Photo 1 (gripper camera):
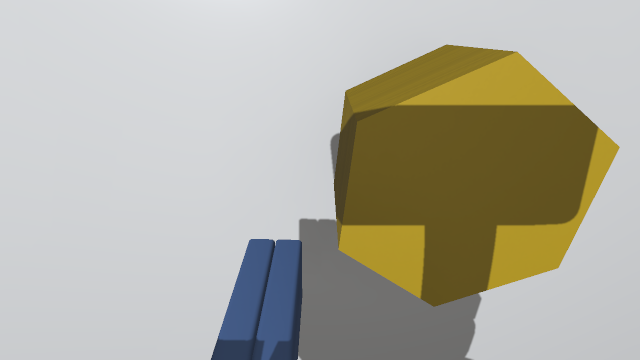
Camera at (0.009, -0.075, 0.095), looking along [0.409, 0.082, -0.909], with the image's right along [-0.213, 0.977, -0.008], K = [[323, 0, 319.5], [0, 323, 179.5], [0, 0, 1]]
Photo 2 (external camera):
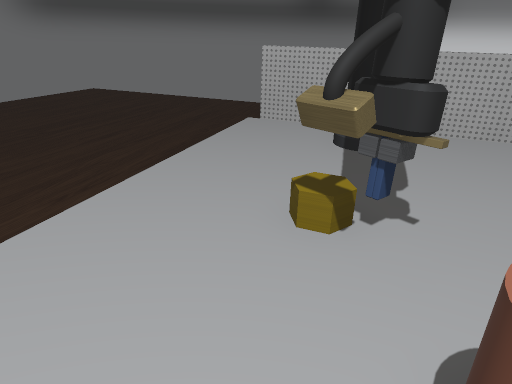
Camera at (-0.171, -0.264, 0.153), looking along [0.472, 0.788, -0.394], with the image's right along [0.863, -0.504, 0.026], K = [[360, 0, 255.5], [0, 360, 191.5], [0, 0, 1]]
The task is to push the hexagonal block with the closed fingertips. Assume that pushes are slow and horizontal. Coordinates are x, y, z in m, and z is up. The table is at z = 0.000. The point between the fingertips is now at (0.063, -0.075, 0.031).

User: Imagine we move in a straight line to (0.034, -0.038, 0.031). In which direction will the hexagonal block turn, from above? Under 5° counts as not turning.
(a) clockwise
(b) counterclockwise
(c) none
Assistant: c

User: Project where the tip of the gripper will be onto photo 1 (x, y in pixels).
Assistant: (460, 195)

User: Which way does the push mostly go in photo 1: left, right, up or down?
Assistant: right

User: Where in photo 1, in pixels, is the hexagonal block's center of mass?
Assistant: (440, 169)
